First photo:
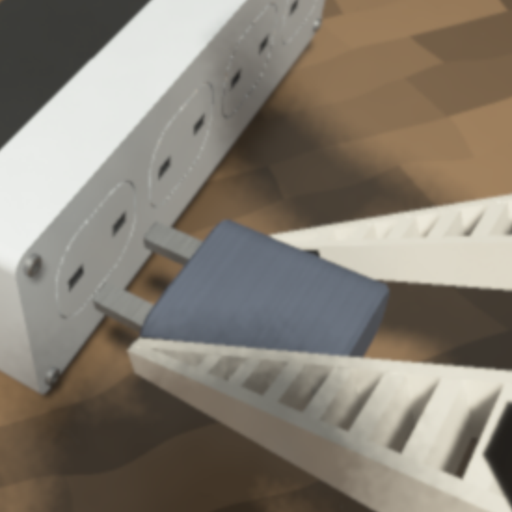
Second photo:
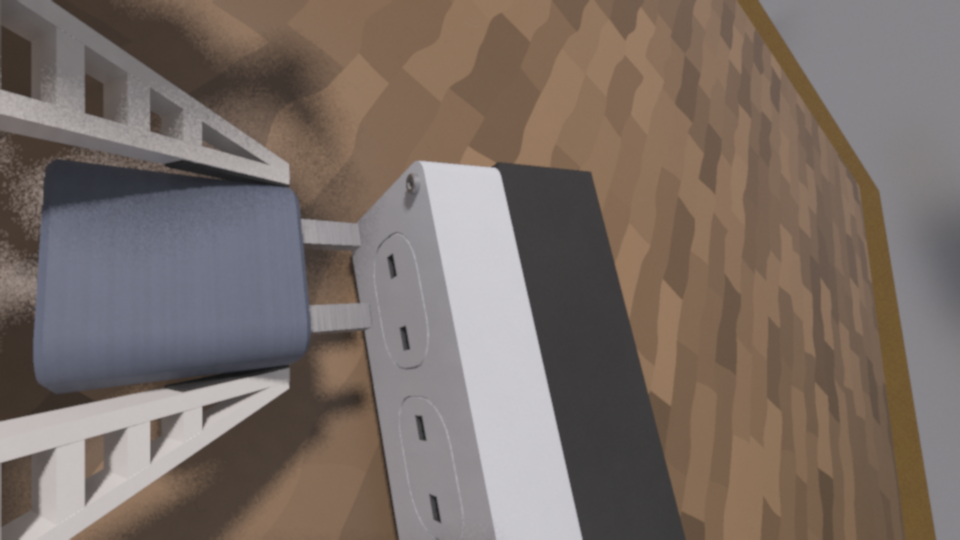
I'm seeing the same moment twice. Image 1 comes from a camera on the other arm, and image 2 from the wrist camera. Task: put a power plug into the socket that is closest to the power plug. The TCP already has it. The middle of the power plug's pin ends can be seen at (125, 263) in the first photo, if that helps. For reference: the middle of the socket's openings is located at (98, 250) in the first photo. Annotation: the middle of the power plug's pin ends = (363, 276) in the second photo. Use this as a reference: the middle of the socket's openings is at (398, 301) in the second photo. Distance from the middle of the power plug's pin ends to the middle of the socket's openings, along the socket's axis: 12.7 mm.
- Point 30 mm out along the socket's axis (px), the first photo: (197, 295)
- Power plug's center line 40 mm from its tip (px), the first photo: (271, 333)
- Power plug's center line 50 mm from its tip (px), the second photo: (109, 276)
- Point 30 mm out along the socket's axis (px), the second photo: (290, 315)
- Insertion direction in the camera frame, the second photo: [0.80, -0.08, 0.59]
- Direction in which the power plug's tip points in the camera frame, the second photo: [0.77, 0.00, 0.64]
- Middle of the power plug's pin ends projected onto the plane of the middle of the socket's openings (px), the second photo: (407, 272)
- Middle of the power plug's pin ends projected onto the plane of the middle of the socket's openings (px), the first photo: (82, 244)
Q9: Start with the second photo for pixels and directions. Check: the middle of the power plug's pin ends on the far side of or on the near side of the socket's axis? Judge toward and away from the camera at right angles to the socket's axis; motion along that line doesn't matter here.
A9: Near side
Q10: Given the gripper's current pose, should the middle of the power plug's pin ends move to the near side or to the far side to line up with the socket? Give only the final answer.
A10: Far side
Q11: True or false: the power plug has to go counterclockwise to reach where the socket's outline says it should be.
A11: False.
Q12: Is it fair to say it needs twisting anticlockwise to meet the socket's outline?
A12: No
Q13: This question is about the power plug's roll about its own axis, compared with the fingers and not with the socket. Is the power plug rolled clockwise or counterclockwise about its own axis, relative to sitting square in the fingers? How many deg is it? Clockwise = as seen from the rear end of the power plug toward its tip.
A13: Counterclockwise, 18°
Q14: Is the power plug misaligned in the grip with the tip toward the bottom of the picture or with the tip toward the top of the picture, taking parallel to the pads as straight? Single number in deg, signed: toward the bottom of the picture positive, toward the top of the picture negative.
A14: 0
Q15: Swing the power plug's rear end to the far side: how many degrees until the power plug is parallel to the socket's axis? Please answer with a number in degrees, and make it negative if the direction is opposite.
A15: 3
